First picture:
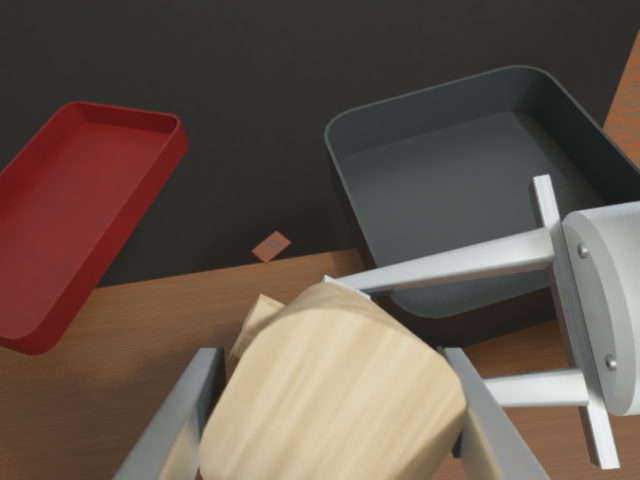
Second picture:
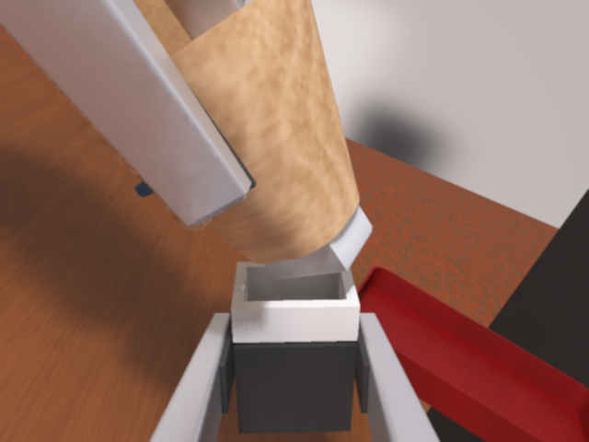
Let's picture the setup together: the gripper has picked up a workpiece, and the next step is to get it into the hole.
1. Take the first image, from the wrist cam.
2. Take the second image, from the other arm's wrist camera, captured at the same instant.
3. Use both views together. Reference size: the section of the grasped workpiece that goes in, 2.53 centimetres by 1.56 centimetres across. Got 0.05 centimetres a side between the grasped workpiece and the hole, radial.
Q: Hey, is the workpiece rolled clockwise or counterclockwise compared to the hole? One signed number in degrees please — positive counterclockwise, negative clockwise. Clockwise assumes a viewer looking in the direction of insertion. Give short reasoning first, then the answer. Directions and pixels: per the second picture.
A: Across its tip, its midline runs from (310, 275) to (336, 238)
Matched to the hole, that would run from (325, 270) to (321, 243)
So it's rolled about 37° clockwise
Answer: -37
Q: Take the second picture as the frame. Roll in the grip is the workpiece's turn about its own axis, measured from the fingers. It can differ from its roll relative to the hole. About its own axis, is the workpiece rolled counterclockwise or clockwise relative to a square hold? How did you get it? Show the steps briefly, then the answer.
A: Across its tip, its midline runs from (310, 275) to (336, 238)
Square in the fingers, that would run from (321, 272) to (325, 241)
So it's rolled about 27° clockwise
Answer: clockwise
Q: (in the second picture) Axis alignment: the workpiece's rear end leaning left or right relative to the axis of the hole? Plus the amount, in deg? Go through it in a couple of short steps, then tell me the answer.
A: Tip at (323, 256)
50 mm back along its center line: (210, 90)
If it were straight, that would be at (330, 55)
The difference has a component of 121.1 px left
At about 4.51 px/mm, that's 121.1 / 4.51 = 26.9 mm
Its rear end leans asin(26.9 / 50) = 33° that way, so its tip points right
Answer: left, 33 deg
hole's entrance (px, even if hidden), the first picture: (333, 342)
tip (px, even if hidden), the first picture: (329, 316)
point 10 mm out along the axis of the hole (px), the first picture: (332, 340)
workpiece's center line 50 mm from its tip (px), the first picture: (329, 411)
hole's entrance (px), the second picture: (294, 282)
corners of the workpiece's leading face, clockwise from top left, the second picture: (304, 243), (371, 231), (346, 271), (278, 279)
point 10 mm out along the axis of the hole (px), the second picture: (294, 249)
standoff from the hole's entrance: 8.0 mm
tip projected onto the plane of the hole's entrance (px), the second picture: (322, 282)
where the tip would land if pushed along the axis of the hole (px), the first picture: (330, 319)
